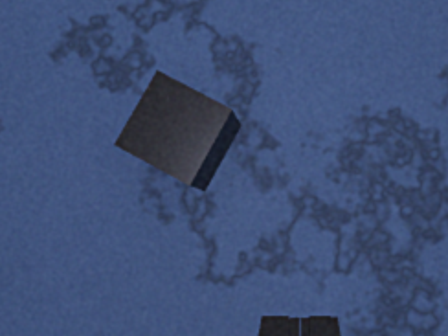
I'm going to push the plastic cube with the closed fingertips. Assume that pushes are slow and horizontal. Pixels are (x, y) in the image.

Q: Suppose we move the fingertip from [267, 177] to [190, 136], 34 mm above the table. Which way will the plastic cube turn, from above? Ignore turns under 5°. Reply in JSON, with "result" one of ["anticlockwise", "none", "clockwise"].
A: {"result": "none"}
